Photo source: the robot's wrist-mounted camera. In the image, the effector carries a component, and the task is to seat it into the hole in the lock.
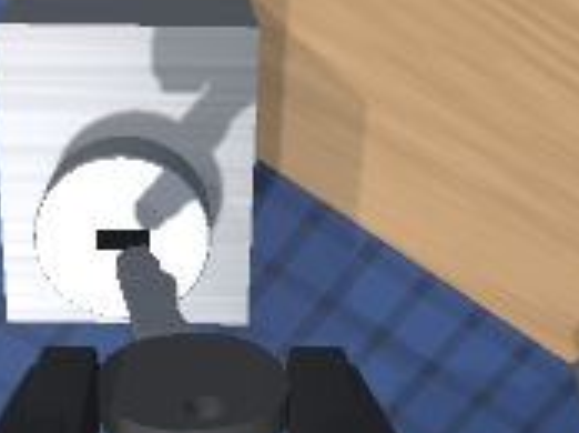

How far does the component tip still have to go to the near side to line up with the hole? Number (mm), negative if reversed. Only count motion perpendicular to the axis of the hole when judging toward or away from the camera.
-0.6
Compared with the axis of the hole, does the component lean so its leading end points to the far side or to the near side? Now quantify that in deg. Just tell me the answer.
4 degrees to the far side
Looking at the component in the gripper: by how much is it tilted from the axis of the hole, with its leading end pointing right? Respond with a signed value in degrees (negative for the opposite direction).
-11
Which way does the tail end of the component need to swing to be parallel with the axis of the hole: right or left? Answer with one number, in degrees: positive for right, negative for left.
-11
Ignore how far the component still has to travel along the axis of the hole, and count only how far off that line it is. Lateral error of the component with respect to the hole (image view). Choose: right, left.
Right
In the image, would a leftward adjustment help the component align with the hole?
Yes
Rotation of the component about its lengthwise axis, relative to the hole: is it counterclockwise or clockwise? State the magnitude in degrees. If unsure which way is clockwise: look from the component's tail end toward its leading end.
1 degree counterclockwise
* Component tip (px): (139, 254)
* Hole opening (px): (122, 240)
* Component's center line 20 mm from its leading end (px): (163, 318)
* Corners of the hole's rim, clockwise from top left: (94, 229), (150, 230), (150, 251), (94, 250)
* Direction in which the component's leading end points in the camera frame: [-0.20, -0.34, 0.92]
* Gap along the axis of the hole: 5.5 mm
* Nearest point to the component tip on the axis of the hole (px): (119, 256)
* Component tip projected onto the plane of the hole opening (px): (141, 238)
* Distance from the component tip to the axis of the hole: 2.7 mm
